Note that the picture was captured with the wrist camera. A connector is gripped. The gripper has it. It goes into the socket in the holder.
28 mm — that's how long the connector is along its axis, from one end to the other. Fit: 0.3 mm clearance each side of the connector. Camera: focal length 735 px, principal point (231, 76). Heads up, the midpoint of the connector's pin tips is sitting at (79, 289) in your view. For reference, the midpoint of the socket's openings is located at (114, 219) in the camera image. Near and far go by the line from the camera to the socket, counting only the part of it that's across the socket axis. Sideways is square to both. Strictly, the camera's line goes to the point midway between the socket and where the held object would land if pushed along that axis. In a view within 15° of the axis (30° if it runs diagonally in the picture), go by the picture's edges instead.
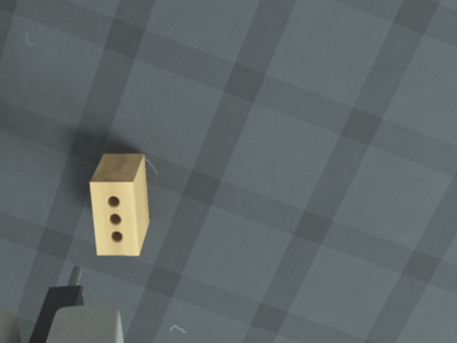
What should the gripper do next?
Tilt the connector's tail end 3 degrees left and 2 degrees away from the camera, pivoting on its tip. Shift the connector 1 mm right and 2 mm towards the camera. Then guide it straight in.
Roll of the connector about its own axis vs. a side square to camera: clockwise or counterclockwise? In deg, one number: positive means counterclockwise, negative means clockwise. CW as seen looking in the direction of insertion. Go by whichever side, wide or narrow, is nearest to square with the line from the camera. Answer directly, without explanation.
21
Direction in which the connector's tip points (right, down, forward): [-0.02, -0.32, 0.95]
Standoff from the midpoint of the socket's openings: 18 mm
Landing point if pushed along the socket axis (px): (105, 226)
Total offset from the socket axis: 2 mm
